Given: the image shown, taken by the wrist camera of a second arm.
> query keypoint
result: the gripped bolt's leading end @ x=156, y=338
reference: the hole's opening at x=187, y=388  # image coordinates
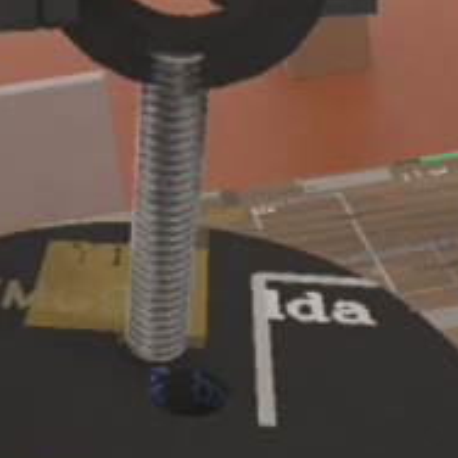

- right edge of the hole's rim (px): x=227, y=390
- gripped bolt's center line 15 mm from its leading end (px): x=167, y=190
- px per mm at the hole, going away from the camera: 8.2
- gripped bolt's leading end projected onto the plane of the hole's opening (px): x=156, y=350
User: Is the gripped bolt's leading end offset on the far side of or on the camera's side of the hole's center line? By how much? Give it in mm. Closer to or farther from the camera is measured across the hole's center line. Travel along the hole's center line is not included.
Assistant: far side, 4.7 mm
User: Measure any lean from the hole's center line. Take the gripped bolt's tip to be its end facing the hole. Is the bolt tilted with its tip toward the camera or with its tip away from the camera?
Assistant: It's tilted 16° with its tip away from the camera.
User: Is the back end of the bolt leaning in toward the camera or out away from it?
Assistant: toward
